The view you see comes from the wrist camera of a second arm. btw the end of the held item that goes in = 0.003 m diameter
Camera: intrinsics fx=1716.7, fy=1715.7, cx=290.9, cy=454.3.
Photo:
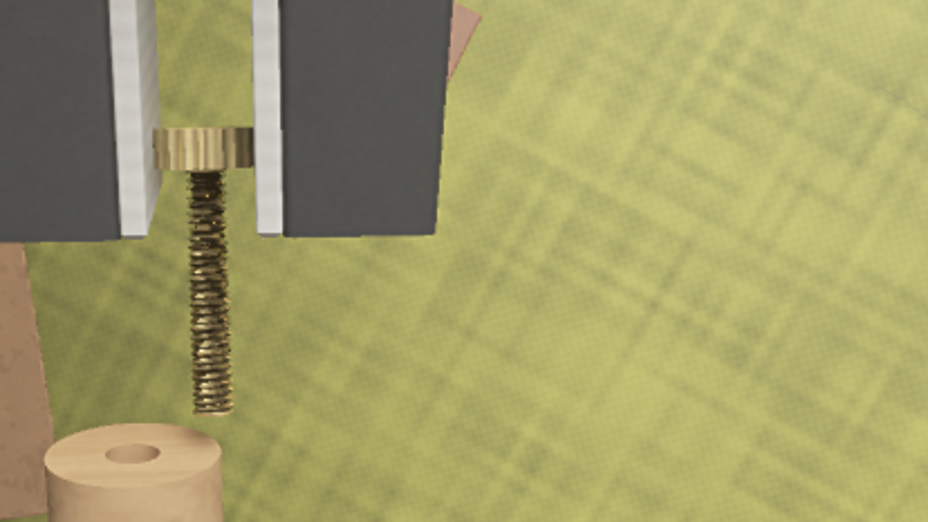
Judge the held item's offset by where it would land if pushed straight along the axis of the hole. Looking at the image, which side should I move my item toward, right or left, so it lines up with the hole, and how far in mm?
Left, 6 mm
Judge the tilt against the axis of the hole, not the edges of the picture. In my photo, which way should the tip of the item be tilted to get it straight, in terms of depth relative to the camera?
Away from the camera
